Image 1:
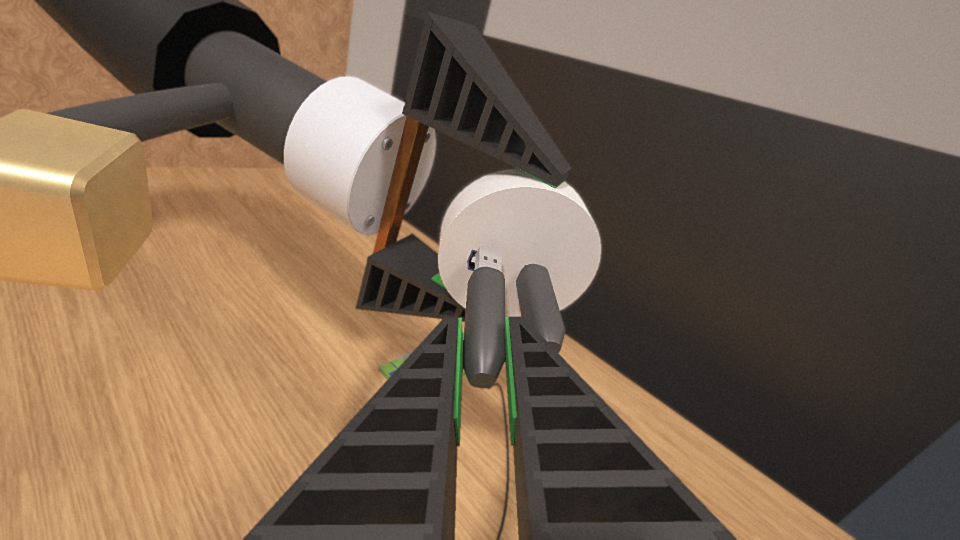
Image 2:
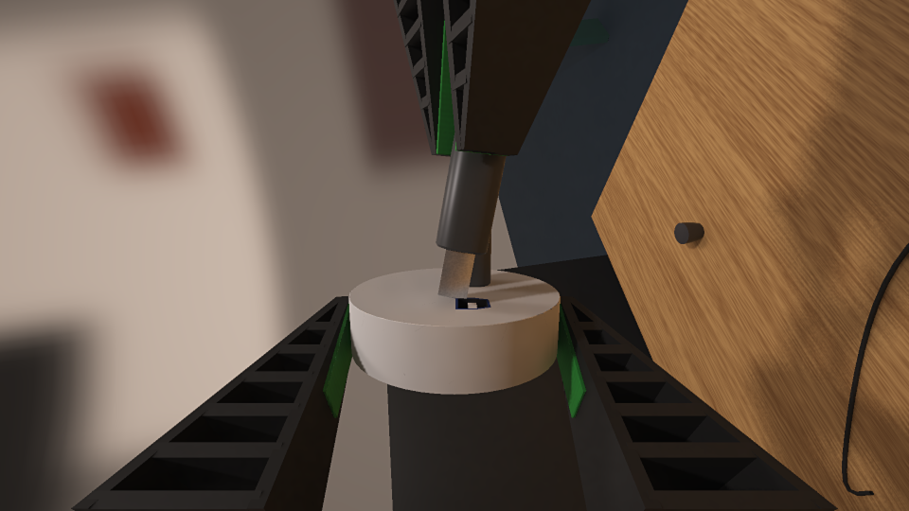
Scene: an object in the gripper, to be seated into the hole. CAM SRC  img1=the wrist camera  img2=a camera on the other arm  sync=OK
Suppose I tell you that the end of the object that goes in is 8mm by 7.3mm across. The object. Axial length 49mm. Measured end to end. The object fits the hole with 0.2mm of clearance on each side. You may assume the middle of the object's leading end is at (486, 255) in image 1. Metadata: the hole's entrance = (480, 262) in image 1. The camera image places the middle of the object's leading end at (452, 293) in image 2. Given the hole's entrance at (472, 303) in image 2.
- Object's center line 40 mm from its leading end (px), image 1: (483, 351)
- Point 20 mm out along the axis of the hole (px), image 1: (481, 297)
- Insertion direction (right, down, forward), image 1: [-0.03, -0.58, 0.81]
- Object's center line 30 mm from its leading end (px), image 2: (474, 177)
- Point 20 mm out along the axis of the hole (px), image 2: (473, 226)
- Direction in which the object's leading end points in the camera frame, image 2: [-0.18, 0.97, 0.18]
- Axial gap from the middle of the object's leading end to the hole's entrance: 2 mm
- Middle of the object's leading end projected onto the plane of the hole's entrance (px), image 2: (452, 302)
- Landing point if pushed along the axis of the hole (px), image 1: (486, 251)
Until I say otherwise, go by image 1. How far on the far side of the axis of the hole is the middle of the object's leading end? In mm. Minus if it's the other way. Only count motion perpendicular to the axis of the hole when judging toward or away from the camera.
-5
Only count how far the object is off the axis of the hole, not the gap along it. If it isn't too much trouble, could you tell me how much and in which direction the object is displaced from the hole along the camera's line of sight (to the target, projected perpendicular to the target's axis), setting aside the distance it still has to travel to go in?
5 mm toward the camera
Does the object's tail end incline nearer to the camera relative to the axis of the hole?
No
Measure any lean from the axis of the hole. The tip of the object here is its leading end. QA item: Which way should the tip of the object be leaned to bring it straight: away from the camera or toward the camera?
The tip should be leaned 9° away from the camera.
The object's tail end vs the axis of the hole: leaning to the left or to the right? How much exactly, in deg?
Left, 4 degrees
